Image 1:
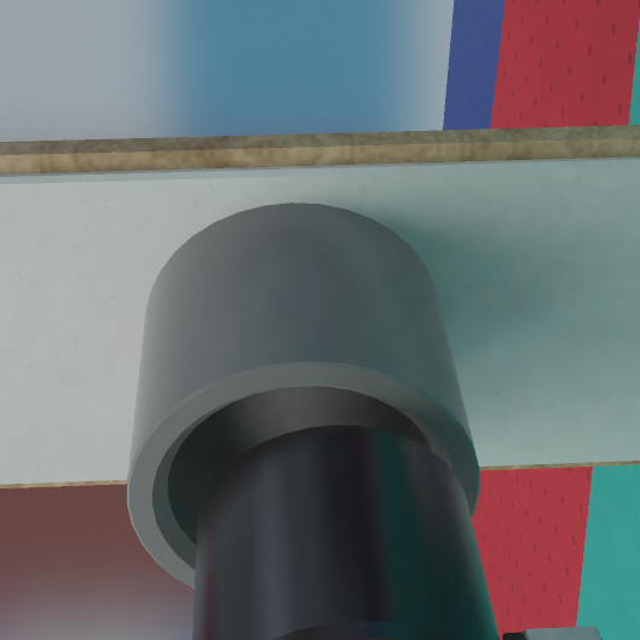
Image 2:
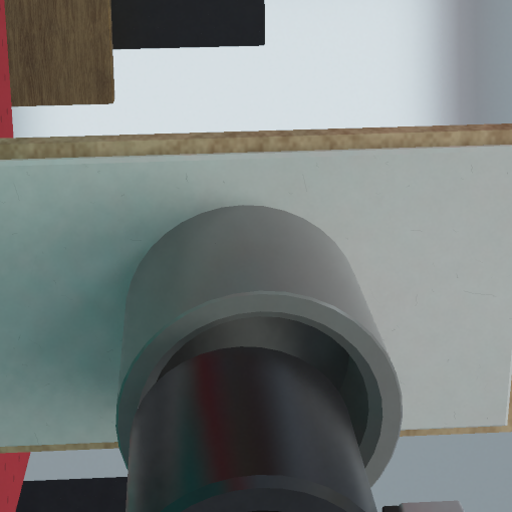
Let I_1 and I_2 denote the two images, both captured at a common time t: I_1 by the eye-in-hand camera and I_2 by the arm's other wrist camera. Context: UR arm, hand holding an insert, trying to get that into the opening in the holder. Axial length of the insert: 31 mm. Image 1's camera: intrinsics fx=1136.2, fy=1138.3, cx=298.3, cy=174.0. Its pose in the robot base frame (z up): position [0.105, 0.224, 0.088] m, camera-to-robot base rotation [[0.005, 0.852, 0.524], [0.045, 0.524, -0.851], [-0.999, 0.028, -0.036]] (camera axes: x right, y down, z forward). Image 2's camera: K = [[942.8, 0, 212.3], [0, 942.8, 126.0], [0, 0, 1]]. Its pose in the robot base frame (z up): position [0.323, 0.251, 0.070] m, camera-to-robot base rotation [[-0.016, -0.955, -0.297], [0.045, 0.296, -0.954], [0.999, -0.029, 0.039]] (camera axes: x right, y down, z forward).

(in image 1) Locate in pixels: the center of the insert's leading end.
(333, 529)
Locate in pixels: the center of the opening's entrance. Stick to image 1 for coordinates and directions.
(304, 499)
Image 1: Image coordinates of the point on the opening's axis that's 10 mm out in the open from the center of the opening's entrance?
(308, 557)
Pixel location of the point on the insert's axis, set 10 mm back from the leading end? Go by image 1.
(339, 588)
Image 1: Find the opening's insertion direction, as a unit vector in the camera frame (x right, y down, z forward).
[-0.05, -0.52, 0.85]
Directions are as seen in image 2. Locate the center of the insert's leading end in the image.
(241, 443)
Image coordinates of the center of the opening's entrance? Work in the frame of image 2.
(260, 422)
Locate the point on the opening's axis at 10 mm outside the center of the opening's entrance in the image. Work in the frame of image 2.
(266, 459)
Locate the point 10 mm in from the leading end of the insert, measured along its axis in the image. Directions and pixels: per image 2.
(246, 484)
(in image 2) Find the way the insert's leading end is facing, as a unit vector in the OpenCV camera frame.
[-0.05, -0.33, 0.94]
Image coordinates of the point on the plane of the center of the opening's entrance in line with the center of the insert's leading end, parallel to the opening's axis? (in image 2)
(238, 423)
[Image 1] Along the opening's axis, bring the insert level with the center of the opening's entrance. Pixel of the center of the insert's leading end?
(330, 497)
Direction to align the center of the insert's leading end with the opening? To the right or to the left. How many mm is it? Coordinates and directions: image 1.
3.7 mm left
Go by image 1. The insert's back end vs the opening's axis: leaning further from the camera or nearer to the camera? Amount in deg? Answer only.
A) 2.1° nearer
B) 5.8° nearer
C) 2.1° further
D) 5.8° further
A
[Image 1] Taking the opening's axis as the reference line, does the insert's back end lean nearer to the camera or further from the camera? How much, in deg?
2.1° nearer
